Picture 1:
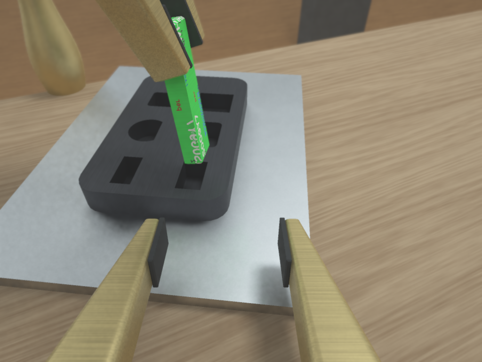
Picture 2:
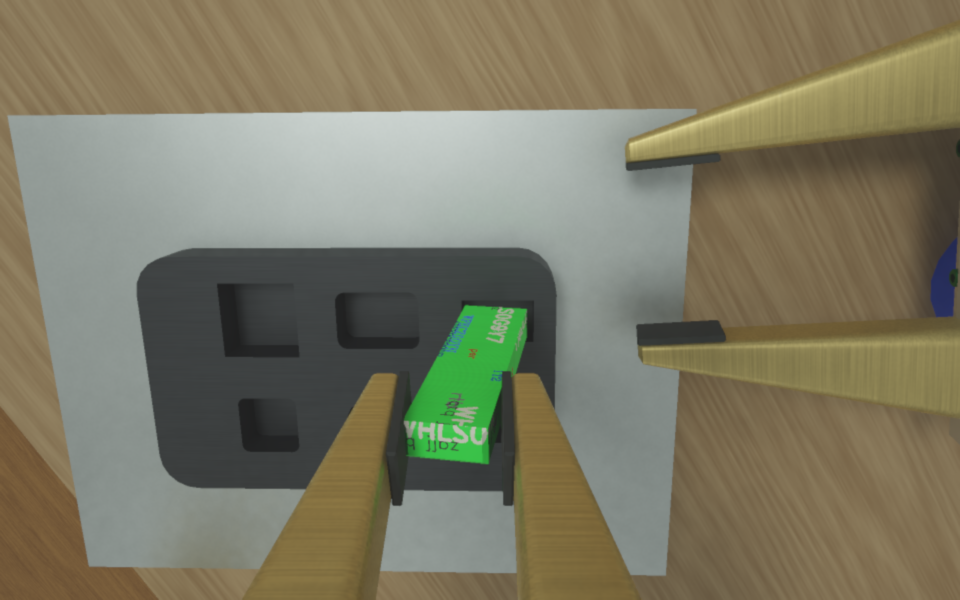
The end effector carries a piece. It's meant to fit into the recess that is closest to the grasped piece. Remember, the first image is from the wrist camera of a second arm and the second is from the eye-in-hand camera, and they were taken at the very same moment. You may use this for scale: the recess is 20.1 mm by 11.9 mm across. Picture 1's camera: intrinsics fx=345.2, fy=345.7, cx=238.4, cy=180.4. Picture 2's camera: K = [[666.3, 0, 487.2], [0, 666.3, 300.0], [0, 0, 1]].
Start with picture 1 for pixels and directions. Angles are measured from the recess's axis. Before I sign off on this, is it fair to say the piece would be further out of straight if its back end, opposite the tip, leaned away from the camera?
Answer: Yes

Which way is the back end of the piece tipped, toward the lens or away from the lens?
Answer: Away from the lens

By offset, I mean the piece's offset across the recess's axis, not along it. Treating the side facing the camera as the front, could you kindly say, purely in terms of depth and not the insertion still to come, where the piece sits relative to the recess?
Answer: In front of it

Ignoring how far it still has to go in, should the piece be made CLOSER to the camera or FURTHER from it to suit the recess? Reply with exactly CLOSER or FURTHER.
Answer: FURTHER

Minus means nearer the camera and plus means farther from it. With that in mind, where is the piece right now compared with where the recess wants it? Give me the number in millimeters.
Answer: -1.0 mm

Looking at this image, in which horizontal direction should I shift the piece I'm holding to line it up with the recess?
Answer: To the left.

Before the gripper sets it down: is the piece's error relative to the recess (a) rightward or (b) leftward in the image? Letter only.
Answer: a

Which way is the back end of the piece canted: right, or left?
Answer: It's canted left.

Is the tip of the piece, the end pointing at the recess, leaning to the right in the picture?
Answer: Yes

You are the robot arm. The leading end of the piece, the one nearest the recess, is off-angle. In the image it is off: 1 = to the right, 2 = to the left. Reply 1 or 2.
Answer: 1
